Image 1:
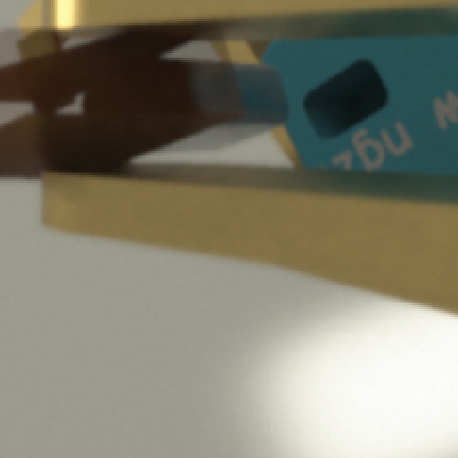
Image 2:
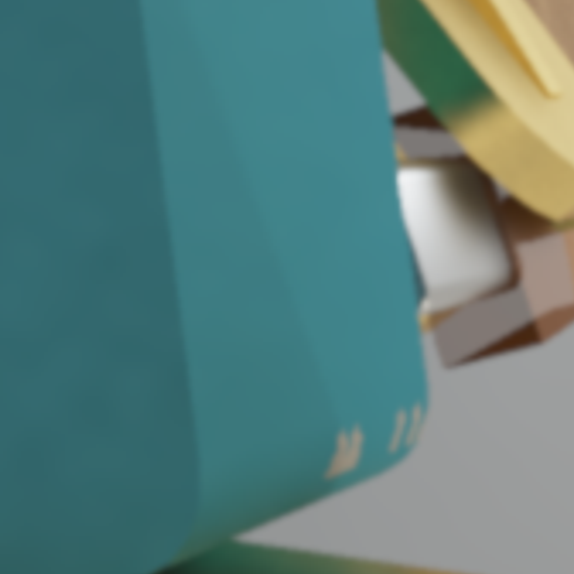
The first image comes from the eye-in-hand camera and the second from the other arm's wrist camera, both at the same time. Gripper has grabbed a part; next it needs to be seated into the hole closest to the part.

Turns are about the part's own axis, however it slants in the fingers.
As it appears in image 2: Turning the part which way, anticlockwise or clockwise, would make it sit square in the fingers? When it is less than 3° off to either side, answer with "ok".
anticlockwise
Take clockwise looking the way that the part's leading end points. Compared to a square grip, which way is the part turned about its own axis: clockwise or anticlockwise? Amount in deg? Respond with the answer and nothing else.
anticlockwise, 20°
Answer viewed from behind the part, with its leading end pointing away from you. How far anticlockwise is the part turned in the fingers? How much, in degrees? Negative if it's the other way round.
+20
